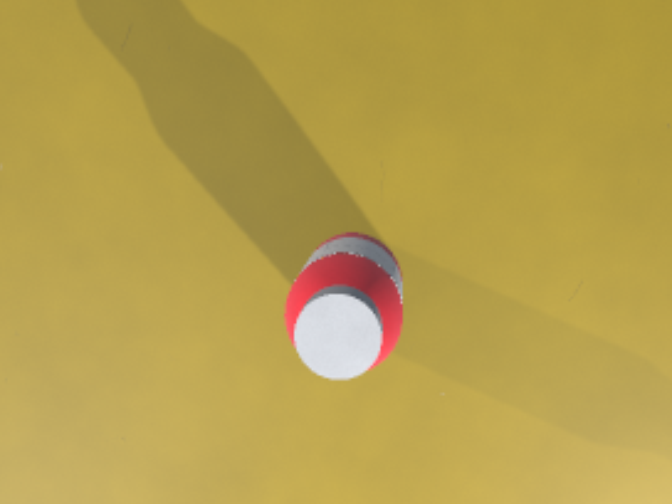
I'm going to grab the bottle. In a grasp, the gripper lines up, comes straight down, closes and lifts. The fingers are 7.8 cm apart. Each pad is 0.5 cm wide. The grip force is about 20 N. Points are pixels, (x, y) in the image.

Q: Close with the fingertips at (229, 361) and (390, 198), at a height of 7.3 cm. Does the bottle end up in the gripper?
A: No
